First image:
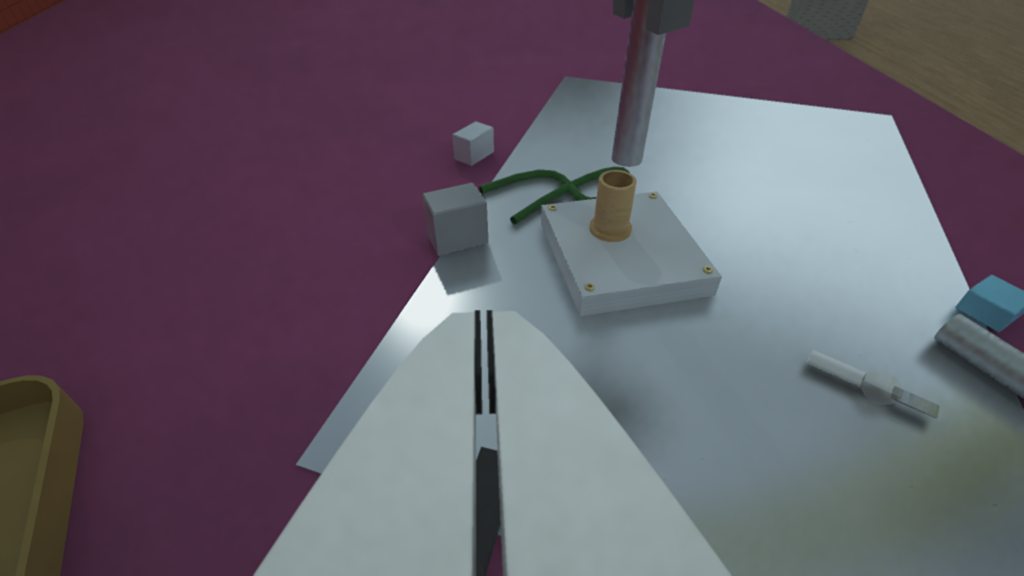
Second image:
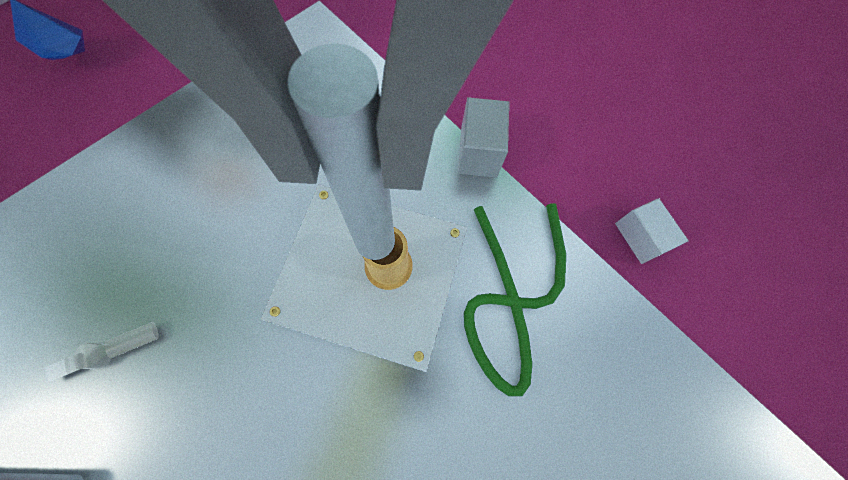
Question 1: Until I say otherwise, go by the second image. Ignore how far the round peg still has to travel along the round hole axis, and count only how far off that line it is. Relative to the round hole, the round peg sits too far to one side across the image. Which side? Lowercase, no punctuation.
left
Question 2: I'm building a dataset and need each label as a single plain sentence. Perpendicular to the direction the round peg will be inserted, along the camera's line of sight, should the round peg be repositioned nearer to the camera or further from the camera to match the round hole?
It should be repositioned further from the camera.
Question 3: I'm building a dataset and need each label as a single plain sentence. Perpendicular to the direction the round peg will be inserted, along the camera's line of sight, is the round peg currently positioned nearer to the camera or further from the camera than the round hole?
It is positioned nearer to the camera.
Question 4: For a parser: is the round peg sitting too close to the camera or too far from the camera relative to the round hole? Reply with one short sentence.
It is too close to the camera.
